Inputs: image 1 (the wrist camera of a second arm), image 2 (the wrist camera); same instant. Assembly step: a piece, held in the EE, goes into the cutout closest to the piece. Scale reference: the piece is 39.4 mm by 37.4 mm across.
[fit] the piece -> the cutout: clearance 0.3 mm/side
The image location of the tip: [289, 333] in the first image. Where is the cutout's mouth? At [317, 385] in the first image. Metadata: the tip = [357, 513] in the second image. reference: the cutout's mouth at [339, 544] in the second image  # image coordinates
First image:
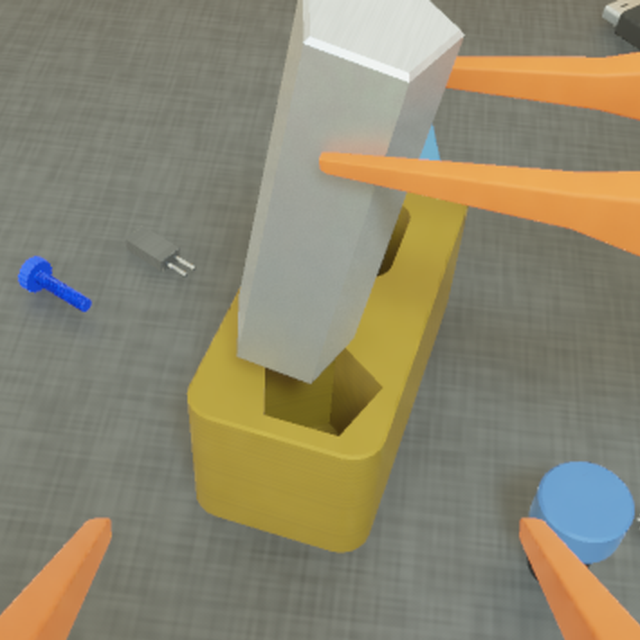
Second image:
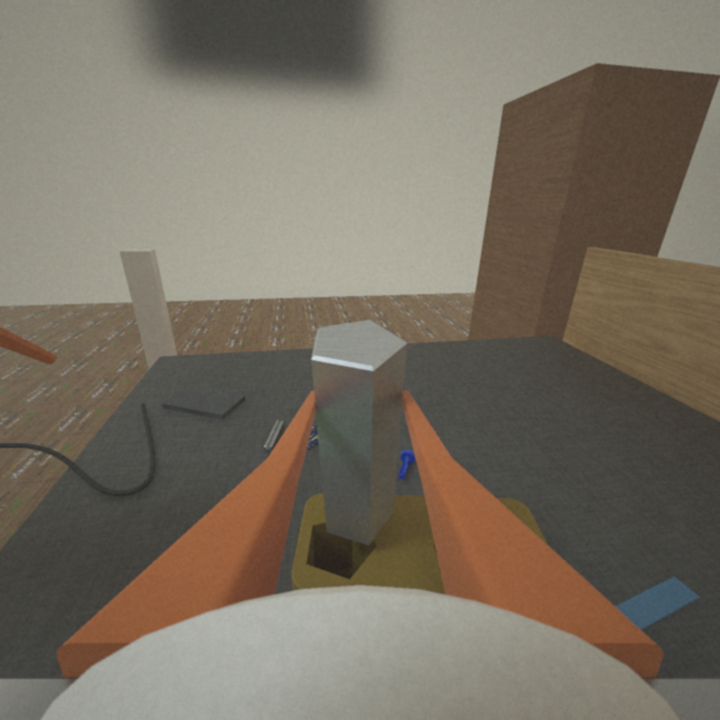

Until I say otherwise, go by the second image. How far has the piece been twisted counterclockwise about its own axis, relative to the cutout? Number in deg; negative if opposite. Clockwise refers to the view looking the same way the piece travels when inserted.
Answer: 1.2
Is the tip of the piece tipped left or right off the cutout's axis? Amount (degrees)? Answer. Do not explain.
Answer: Right, 1.2°
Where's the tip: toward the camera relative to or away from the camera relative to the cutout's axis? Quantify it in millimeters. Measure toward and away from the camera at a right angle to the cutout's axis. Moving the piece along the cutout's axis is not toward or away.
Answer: Away, 13 mm
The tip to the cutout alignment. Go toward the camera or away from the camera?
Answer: Toward
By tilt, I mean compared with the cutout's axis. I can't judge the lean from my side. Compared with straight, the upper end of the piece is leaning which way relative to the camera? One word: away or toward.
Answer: toward
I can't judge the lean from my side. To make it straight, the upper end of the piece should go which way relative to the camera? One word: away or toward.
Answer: away
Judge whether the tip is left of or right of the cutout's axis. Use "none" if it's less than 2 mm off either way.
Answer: Right
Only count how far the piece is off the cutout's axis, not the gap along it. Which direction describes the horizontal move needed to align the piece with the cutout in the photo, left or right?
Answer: Left
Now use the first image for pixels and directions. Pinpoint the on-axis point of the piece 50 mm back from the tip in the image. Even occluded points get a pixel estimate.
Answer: [320, 223]
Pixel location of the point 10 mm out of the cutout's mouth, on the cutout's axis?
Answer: [319, 365]
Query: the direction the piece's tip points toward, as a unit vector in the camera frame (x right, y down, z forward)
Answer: [-0.19, 0.53, 0.83]
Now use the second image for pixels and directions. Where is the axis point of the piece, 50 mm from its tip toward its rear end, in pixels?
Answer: [356, 453]
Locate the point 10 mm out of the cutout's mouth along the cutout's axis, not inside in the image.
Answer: [339, 531]
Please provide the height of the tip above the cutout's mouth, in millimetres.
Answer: 10 mm
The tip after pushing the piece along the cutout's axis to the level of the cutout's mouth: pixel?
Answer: [357, 525]
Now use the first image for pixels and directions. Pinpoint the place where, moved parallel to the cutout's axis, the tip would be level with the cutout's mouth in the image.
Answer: [288, 354]
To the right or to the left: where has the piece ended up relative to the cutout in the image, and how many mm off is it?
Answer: To the left, 10 mm
